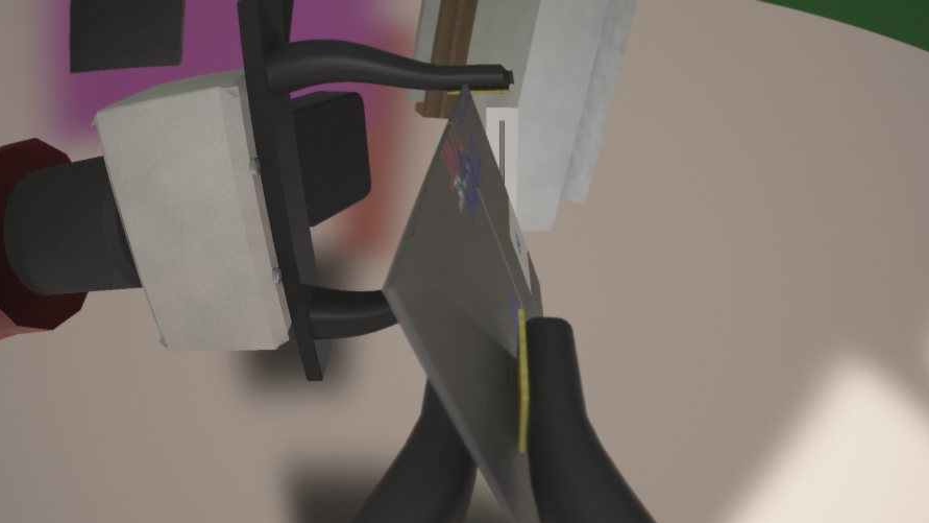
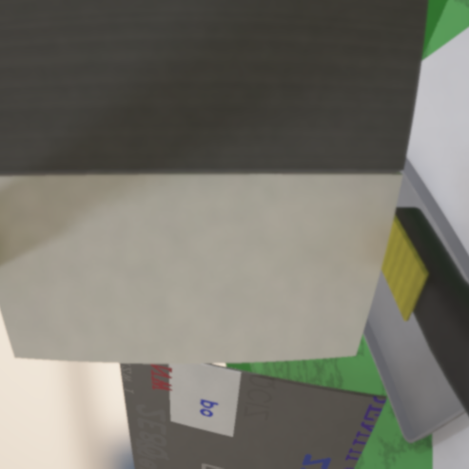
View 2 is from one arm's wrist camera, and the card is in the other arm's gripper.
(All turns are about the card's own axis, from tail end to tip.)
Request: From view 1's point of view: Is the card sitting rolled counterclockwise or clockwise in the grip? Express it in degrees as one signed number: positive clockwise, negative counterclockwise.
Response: -19

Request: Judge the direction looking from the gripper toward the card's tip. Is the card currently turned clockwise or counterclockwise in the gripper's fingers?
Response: Counterclockwise

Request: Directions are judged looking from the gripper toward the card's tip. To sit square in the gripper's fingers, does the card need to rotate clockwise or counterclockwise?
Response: Clockwise
